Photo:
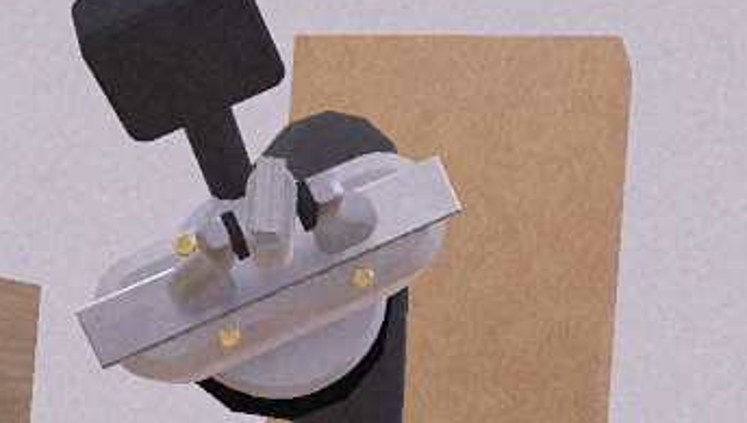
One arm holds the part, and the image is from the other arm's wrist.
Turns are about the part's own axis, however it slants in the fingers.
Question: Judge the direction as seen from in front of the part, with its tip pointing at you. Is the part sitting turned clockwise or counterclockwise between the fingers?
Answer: Clockwise
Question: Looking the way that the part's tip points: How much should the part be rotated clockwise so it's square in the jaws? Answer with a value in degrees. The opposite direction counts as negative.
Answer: +29
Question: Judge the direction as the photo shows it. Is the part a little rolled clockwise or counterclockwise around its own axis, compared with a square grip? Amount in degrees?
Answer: 29 degrees clockwise
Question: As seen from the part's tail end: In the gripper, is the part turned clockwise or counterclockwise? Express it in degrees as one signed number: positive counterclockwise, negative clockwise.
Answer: +29
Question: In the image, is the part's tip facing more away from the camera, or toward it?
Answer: Toward
